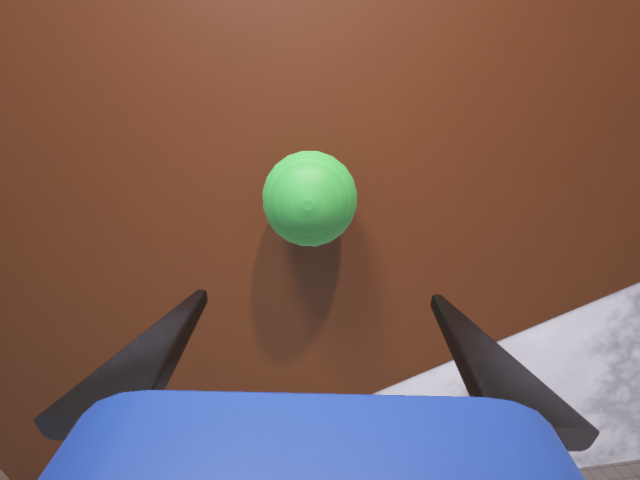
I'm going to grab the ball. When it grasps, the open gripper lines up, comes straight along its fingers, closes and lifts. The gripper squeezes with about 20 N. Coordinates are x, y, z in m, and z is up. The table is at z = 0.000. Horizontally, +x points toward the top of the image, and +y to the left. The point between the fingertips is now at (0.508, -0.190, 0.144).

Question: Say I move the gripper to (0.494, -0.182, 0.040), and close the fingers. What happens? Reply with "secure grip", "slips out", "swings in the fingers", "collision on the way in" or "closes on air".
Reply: closes on air

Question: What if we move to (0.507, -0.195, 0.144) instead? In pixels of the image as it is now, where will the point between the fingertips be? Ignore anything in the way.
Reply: (331, 300)

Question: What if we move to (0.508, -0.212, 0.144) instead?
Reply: (375, 298)

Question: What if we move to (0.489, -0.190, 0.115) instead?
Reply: (319, 311)

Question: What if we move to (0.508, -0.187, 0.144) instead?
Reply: (310, 297)

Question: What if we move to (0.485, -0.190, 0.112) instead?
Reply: (319, 316)

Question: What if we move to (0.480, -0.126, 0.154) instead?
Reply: (148, 377)

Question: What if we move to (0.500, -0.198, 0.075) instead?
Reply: (332, 266)

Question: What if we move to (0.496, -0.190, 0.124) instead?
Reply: (319, 306)
